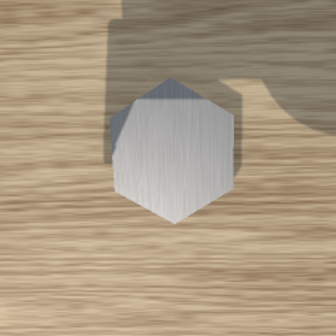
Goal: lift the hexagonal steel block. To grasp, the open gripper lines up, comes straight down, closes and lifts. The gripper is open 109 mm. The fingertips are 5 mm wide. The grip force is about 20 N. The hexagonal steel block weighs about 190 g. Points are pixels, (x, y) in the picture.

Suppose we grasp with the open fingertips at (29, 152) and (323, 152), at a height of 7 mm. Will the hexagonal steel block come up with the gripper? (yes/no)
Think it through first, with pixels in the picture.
Way in: clear.
The fingers overlap it by 8 mm from their tips.
Width at the pads: 42 mm
Once gripped, the pads press on it head-on.
Weight: about 190 g
Center of mass: (173, 152), 0 mm horizontally from the middle of where it's gripped
The pads can hold that.
Answer: yes
